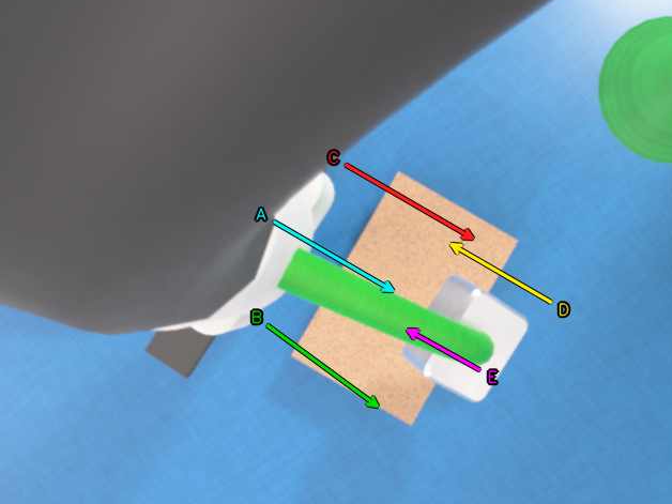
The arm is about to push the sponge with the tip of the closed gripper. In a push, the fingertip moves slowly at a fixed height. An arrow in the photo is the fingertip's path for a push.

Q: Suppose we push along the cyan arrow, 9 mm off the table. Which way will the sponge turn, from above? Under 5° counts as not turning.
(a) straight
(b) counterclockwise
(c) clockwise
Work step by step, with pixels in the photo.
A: The push goes from (274, 222) to (392, 290).
In the photo, it goes mostly right.
The center of mass is at (405, 297).
The push's line passes through the center of mass.
Pushing right, through the center of mass, slides it with almost no turn.
Answer: a
